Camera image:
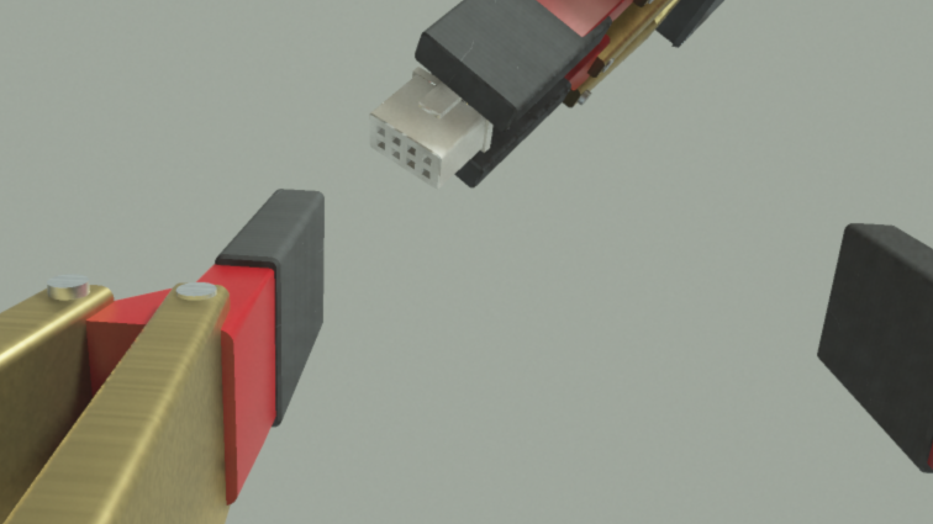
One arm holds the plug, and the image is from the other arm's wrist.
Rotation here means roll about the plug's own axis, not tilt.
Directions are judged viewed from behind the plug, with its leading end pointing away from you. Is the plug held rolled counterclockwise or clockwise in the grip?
Clockwise

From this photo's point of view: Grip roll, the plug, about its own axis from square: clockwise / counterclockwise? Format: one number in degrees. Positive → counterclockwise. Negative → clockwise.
14

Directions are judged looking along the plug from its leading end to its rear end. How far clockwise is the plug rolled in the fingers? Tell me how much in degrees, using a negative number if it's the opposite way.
-14

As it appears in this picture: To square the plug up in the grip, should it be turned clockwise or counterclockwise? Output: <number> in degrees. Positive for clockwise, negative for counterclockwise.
14
